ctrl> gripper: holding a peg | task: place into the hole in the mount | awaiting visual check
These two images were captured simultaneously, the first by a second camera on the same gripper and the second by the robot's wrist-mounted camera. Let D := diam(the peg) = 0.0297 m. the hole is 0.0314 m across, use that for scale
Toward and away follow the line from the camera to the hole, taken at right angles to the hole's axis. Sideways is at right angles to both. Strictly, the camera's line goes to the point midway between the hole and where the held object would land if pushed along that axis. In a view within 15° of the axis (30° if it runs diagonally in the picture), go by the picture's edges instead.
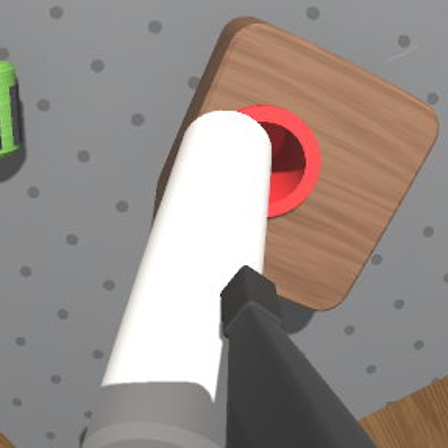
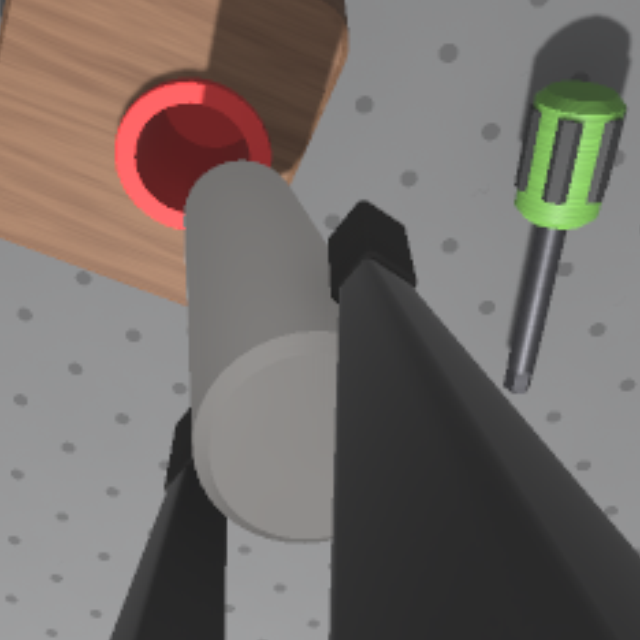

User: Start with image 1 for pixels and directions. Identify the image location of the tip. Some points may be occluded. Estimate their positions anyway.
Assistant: (227, 148)
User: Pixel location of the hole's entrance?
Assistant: (262, 163)
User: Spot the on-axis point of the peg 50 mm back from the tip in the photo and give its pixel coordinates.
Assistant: (209, 233)
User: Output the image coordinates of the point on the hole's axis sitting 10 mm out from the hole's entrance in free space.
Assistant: (266, 171)
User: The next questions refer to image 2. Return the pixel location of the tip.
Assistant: (240, 216)
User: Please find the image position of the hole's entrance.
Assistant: (192, 160)
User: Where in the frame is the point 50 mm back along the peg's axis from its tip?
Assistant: (258, 271)
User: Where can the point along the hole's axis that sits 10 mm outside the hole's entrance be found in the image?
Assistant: (187, 175)
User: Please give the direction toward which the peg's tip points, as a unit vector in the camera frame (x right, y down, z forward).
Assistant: [-0.08, -0.37, 0.93]
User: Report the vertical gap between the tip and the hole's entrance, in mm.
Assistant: 14.8 mm
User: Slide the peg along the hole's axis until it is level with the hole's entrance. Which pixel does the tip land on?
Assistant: (244, 193)
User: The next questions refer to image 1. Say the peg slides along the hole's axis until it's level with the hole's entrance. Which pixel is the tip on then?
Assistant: (224, 138)
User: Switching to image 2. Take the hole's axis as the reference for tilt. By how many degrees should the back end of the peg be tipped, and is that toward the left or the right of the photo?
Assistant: 5°, toward the left.
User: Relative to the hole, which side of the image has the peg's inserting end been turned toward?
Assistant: Left
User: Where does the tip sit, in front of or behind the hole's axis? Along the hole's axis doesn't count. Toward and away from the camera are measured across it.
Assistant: Behind
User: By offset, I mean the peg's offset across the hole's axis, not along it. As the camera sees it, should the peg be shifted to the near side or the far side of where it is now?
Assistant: the near side
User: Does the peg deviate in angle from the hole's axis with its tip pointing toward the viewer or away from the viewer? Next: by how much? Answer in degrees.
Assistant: Away, 14°
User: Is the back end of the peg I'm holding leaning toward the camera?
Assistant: Yes.
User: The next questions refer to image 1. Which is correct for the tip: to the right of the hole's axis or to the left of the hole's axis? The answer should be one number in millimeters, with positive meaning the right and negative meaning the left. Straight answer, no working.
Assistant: -10.0
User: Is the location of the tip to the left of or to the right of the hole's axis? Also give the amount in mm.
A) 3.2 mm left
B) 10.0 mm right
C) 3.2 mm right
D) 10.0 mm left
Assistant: D
